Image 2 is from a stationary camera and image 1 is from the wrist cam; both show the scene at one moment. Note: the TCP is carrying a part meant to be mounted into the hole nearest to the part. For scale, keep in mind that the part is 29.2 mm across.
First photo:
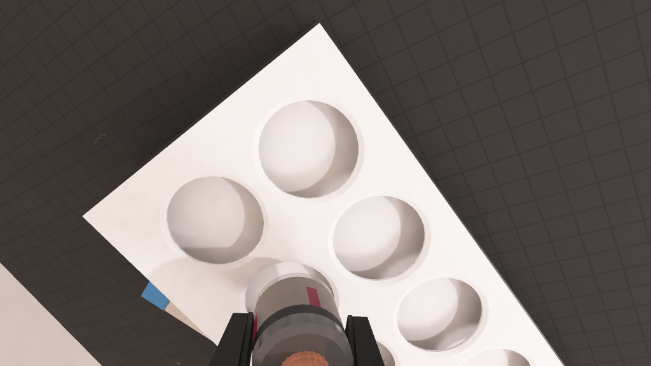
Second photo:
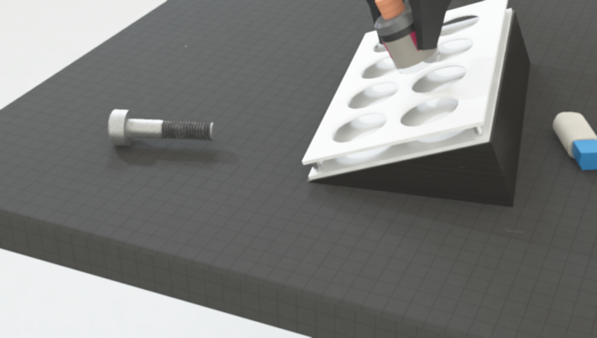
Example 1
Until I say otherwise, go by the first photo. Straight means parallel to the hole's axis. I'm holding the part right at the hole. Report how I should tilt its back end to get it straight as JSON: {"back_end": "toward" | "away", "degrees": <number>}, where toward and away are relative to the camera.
{"back_end": "away", "degrees": 5.1}

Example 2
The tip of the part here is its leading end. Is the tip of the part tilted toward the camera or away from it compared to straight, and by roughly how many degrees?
Away from the camera, 5.1°

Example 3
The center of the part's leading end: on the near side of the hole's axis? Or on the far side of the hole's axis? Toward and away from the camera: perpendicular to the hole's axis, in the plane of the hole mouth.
Near side

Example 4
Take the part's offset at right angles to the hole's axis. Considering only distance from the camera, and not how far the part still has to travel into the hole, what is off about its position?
It is too close to the camera

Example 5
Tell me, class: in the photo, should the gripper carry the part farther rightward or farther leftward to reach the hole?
It should carry it farther leftward.

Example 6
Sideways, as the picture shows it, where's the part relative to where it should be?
Too far right

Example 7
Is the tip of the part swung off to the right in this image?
No.

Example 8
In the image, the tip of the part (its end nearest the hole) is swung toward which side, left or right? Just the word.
left
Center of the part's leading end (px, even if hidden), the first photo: [294, 307]
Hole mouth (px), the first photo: [289, 304]
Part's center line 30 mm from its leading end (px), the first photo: [301, 358]
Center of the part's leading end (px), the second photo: [420, 63]
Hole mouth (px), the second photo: [438, 77]
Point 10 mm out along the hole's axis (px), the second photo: [433, 63]
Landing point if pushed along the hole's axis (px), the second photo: [427, 82]
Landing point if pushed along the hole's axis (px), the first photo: [295, 287]
